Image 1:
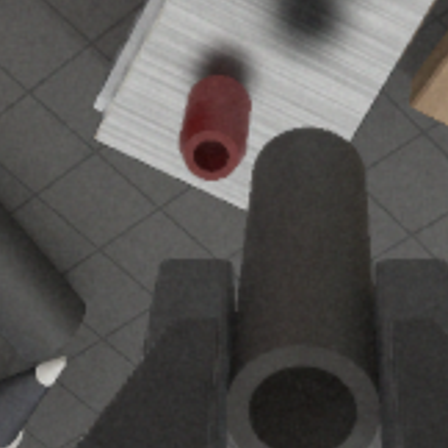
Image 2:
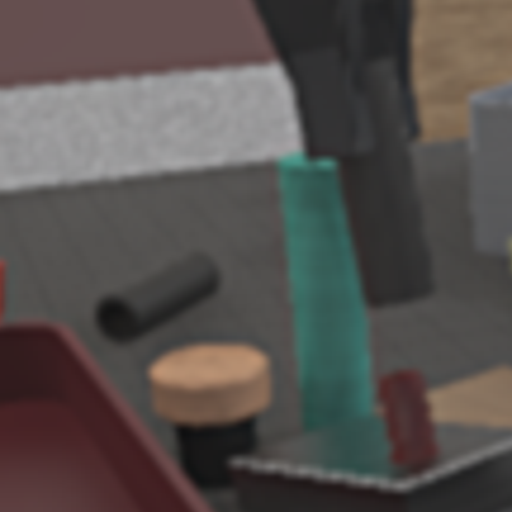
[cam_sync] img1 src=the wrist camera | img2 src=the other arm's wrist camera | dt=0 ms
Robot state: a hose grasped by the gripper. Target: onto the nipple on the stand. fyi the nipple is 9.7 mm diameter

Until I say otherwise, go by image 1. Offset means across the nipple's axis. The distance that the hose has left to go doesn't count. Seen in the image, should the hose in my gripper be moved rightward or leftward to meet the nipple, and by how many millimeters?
Leftward, 12.9 mm

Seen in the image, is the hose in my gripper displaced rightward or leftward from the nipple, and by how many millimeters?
Rightward, 12.9 mm

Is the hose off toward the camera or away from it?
toward

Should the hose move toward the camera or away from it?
away

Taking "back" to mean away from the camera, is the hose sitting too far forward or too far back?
too far forward
